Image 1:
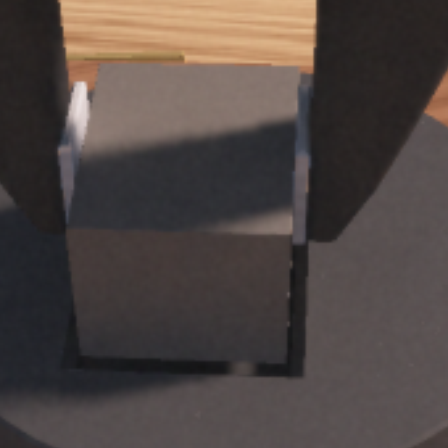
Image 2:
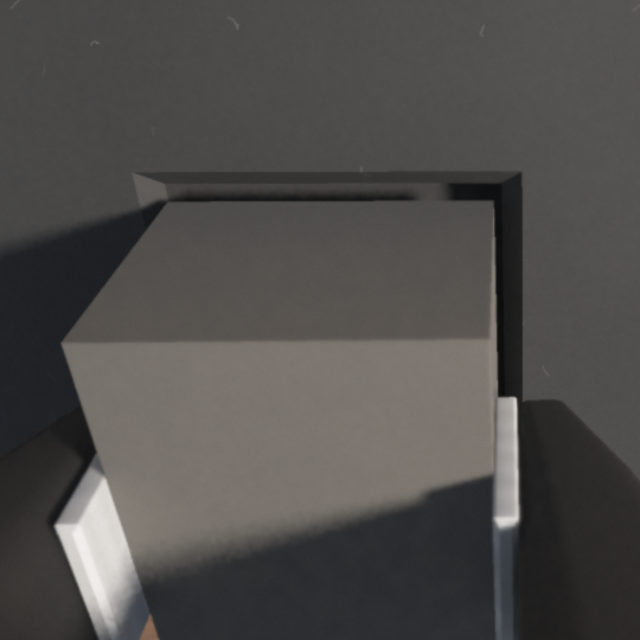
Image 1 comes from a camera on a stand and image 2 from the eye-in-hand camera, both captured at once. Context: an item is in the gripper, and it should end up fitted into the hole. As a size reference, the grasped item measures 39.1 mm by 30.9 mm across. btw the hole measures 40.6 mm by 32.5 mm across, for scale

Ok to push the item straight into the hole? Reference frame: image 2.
Yes. It's lined up and straight, so guide it straight in.

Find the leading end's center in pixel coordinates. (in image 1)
(192, 271)

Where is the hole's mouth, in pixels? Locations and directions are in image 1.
(192, 272)

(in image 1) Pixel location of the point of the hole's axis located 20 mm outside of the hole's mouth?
(189, 171)

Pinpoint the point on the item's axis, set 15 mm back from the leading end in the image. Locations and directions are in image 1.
(190, 197)

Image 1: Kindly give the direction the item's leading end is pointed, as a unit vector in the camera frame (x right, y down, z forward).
[0.04, 0.65, 0.76]

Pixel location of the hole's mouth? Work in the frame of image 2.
(353, 368)

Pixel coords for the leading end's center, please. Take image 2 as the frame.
(353, 369)

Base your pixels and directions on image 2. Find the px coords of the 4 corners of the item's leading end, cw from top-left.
(168, 201), (493, 200), (500, 503), (238, 507)

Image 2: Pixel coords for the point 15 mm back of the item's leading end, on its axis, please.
(330, 459)

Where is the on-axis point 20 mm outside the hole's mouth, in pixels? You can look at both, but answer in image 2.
(321, 493)

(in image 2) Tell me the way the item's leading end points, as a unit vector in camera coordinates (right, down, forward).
[-0.04, -0.55, 0.83]

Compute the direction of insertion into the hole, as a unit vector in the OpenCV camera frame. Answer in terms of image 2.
[-0.04, -0.55, 0.84]

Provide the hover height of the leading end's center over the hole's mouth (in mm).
0

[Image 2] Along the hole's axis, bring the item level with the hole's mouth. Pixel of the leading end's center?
(353, 369)

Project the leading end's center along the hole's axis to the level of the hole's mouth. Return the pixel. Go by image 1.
(192, 272)
